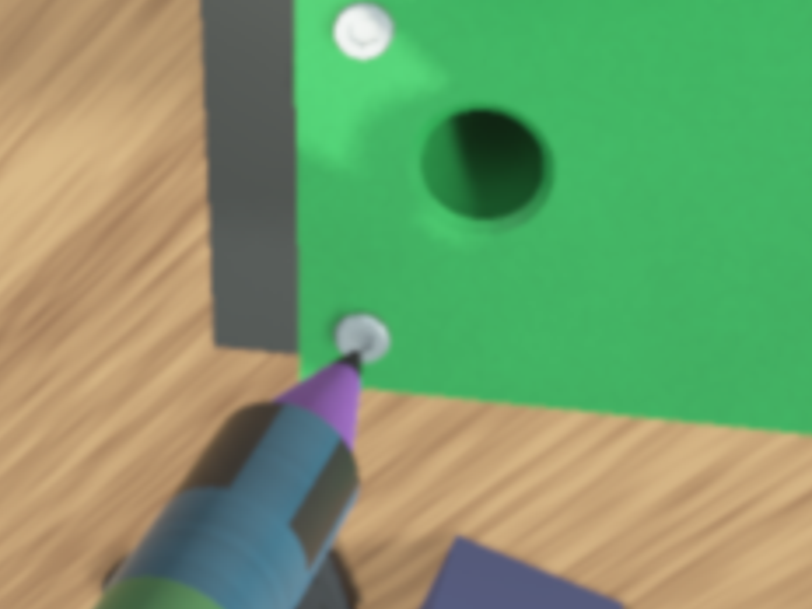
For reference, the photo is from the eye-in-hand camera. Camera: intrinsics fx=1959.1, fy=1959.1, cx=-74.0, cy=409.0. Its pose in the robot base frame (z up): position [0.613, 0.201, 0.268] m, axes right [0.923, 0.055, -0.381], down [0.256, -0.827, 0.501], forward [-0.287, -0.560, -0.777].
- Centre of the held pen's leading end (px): (355, 355)
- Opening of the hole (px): (479, 169)
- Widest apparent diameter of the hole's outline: 126 px
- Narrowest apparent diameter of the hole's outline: 112 px
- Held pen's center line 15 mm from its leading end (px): (276, 480)
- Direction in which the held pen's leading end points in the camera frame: [0.47, -0.51, 0.72]
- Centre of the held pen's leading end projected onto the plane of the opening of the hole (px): (449, 142)
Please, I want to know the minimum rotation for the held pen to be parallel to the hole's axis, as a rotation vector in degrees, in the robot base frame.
[-3, 6, 0]
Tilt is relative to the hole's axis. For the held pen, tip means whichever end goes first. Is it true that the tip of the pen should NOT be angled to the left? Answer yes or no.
no
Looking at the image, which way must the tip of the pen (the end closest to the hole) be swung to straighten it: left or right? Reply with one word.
left
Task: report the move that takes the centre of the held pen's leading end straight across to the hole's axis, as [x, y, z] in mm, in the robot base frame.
[2.8, -1.7, 0.0]
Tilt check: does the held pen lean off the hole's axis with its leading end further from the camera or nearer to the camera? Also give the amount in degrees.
Nearer, 4°
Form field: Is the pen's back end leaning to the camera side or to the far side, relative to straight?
The back end leans 4° to the far side.
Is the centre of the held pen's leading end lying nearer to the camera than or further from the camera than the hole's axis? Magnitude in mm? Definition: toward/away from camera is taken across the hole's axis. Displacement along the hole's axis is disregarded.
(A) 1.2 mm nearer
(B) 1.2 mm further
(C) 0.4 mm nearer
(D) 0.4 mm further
A
